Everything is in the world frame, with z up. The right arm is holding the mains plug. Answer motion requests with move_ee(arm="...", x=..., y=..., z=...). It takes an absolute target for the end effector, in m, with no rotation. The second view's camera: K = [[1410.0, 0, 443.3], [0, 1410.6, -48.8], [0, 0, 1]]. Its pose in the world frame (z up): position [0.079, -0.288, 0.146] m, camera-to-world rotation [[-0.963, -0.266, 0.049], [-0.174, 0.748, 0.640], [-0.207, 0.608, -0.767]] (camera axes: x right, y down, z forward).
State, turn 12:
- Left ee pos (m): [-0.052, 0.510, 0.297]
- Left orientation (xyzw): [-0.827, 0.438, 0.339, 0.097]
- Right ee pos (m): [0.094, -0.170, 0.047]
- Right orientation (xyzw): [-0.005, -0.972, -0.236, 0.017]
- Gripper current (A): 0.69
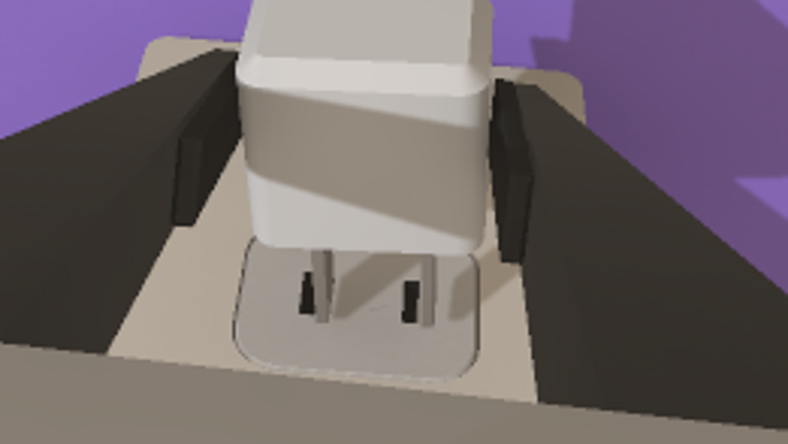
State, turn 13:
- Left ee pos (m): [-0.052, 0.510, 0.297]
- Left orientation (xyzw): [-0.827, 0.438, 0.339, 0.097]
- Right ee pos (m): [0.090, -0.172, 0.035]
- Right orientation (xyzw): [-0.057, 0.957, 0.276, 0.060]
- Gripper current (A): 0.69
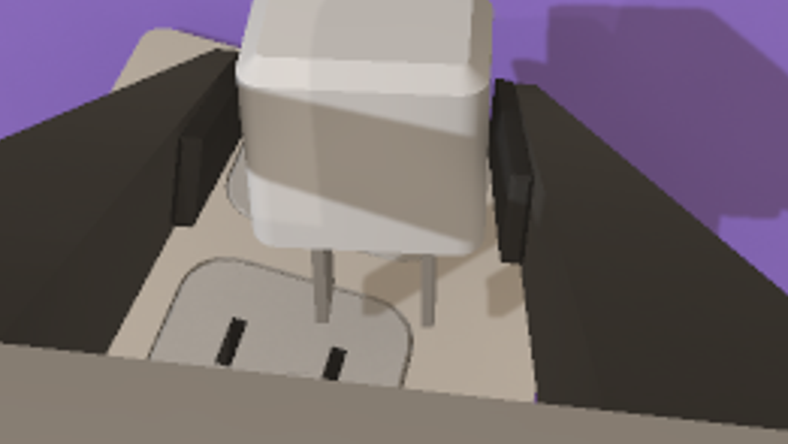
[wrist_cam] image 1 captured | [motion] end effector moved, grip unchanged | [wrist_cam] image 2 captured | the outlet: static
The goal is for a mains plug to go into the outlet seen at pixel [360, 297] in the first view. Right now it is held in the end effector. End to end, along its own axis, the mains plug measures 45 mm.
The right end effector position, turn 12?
[0.094, -0.170, 0.047]
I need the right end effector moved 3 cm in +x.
move_ee(arm="right", x=0.120, y=-0.172, z=0.035)
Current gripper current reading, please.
0.69 A
